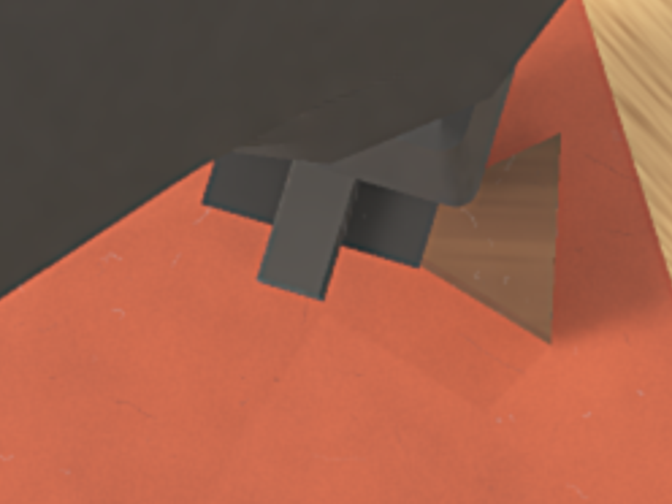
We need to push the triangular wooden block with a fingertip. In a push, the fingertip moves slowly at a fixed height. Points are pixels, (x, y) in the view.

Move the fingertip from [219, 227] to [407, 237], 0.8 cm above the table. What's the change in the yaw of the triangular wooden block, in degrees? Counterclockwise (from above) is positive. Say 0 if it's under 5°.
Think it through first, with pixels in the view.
In the view, it goes mostly right.
The center of mass is at [494, 238].
The push's line passes through the center of mass.
Pushing right, through the center of mass, slides it with almost no turn.
Answer: 0
